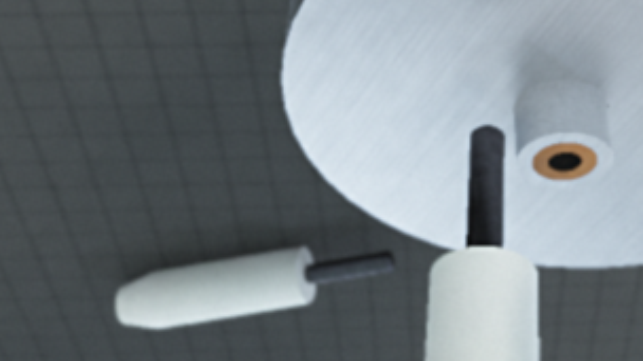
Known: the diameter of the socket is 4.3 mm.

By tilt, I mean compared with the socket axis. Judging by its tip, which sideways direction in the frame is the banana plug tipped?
Right
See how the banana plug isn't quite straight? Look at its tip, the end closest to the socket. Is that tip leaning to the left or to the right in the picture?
Right
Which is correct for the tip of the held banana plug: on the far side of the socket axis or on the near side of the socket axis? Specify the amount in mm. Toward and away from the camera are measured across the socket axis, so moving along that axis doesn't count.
12 mm to the near side
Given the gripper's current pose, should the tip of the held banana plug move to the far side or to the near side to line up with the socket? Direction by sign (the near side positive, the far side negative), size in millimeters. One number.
-12
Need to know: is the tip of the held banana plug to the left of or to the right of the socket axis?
left
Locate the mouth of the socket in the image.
(564, 161)
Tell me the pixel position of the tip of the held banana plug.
(487, 132)
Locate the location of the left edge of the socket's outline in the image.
(547, 162)
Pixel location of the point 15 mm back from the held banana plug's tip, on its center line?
(484, 249)
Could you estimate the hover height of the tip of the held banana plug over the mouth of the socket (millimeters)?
4
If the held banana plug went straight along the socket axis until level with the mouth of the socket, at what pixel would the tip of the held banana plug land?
(486, 105)
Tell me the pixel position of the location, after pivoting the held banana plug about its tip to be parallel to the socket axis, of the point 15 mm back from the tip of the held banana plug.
(491, 251)
